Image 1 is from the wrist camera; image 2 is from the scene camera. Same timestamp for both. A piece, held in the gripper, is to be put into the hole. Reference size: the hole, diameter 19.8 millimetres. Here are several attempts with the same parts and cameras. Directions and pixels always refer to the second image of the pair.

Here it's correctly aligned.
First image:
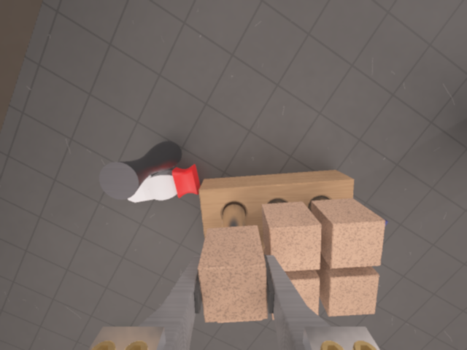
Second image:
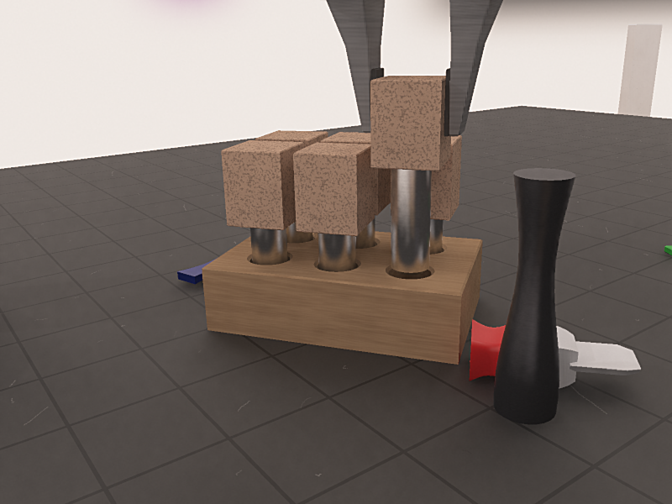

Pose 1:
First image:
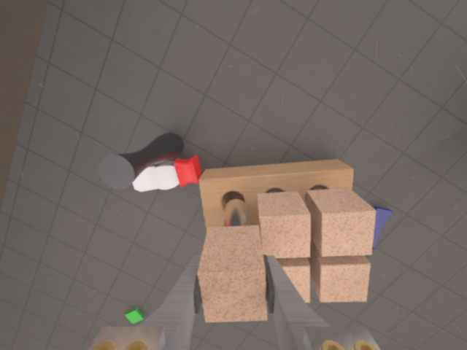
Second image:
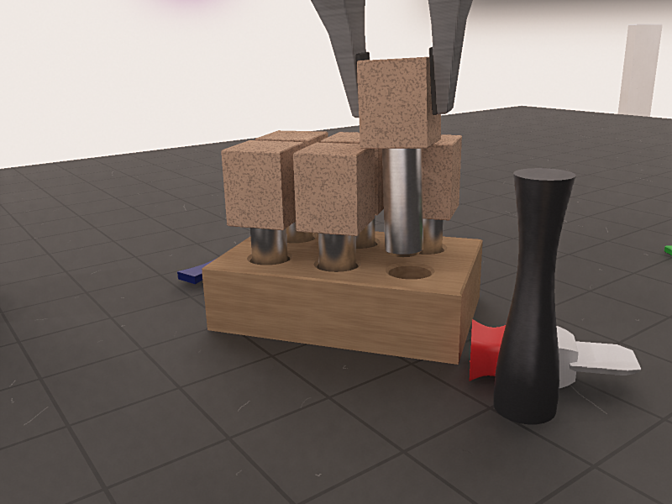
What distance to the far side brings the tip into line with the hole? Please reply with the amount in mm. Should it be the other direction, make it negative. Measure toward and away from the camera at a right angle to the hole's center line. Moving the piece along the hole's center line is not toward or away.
-2.1

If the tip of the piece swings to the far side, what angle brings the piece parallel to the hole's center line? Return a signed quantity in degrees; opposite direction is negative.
2.5
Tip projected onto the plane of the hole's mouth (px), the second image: [404, 268]
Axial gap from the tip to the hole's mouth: 7.7 mm
